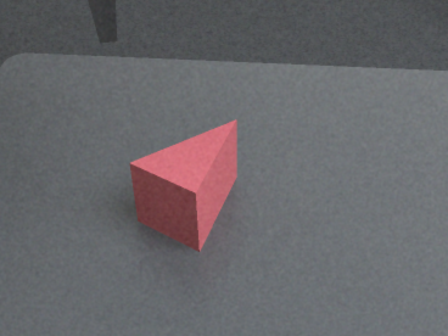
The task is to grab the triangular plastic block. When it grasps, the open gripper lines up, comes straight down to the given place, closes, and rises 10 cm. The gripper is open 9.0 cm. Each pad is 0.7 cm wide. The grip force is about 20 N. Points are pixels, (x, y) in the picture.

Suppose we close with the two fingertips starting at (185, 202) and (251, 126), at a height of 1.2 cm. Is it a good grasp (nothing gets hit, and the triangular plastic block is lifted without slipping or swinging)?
No.
